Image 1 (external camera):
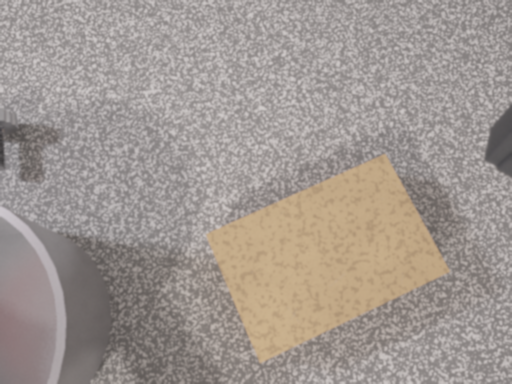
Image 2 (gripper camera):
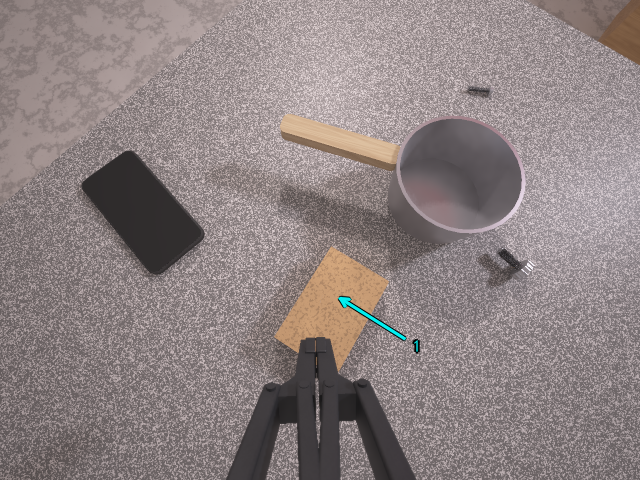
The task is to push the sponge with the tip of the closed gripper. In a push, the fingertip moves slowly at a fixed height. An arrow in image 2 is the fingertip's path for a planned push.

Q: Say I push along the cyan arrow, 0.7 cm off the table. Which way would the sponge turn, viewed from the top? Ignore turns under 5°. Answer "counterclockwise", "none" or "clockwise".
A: counterclockwise
